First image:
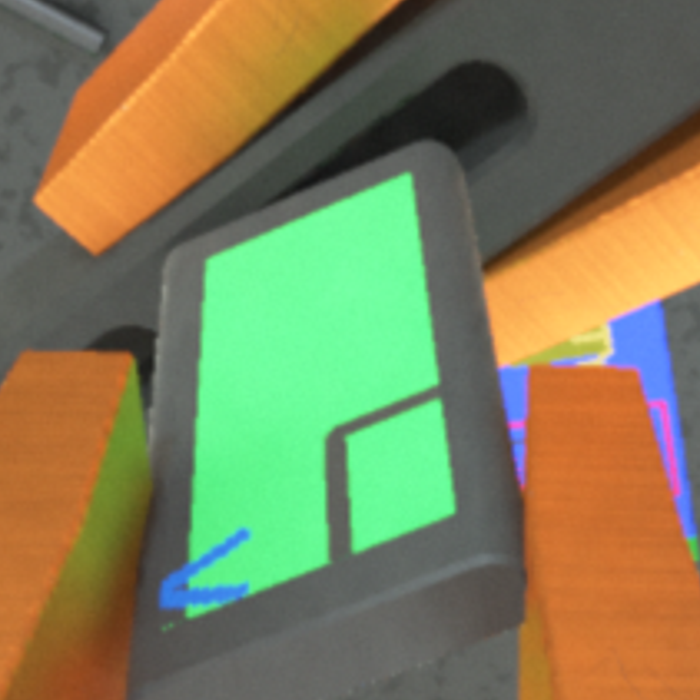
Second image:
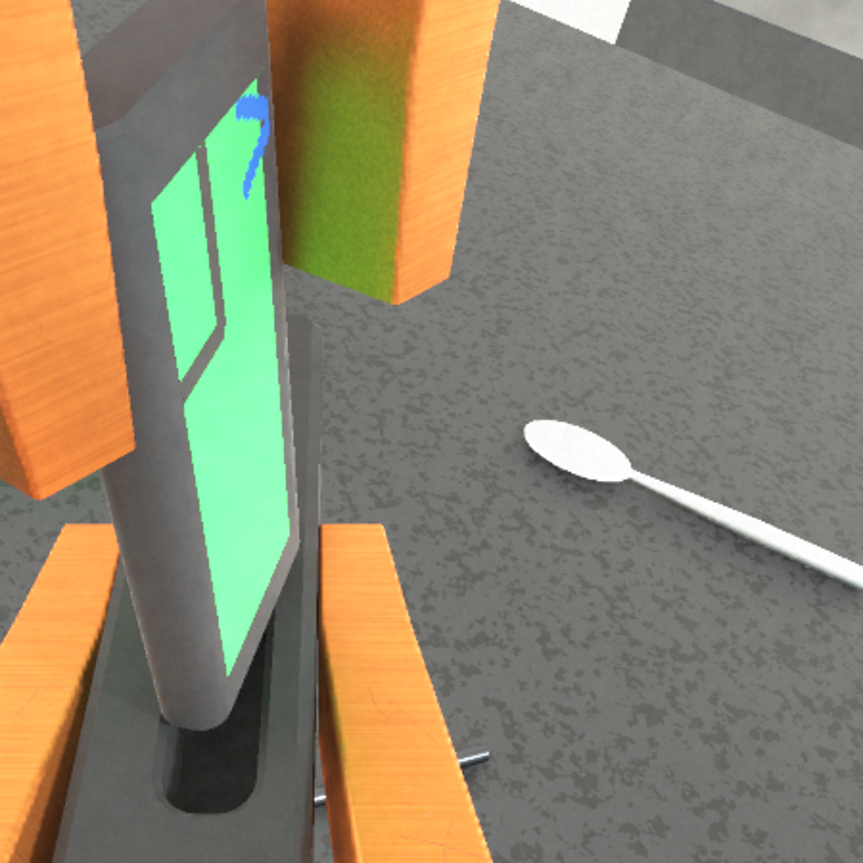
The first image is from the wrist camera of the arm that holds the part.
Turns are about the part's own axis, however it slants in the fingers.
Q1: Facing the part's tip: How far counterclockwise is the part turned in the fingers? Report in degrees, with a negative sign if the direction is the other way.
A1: -24
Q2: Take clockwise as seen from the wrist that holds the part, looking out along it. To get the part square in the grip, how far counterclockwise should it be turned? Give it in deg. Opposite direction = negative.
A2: -24
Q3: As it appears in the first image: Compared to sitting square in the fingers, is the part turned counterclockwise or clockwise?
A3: Counterclockwise
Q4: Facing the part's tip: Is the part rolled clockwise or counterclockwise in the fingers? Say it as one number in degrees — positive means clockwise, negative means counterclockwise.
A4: 24
